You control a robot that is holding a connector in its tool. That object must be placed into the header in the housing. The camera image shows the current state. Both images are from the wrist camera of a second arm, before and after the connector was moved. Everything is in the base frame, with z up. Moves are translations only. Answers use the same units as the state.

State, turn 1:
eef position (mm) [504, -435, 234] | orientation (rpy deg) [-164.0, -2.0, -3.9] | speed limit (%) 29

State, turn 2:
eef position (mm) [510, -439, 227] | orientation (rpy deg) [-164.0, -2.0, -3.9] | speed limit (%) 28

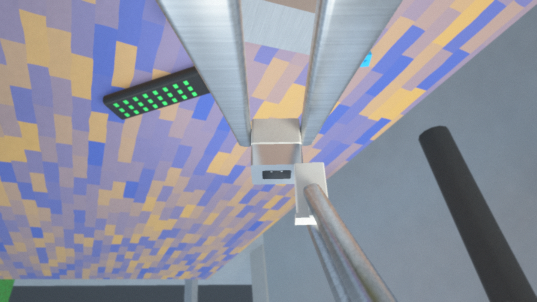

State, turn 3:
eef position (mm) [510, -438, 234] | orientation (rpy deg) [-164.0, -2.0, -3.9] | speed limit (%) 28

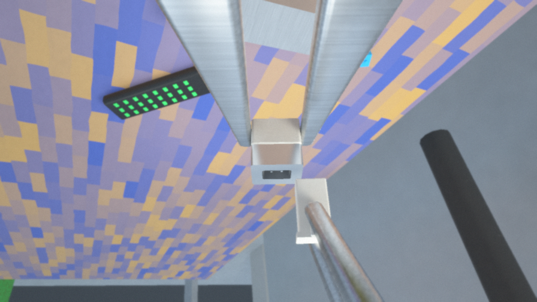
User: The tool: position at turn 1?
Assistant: [504, -435, 234]
